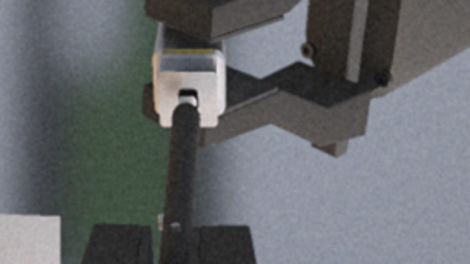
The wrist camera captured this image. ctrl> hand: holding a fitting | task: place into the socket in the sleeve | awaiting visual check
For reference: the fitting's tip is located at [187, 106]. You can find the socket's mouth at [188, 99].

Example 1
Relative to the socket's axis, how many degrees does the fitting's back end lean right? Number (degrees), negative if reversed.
-0.2
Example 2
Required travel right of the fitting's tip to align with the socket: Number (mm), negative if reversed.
+0.1
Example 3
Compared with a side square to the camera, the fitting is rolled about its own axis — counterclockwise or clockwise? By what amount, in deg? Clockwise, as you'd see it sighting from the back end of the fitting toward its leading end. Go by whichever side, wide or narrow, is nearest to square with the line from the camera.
counterclockwise, 5.0 degrees
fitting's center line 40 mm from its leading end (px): [176, 251]
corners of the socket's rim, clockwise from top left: [177, 88], [198, 88], [198, 110], [178, 110]
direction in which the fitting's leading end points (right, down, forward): [-0.01, -0.35, 0.94]
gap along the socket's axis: 2.1 mm
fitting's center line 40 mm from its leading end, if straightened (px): [177, 251]
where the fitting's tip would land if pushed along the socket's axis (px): [187, 100]
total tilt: 0.3 degrees
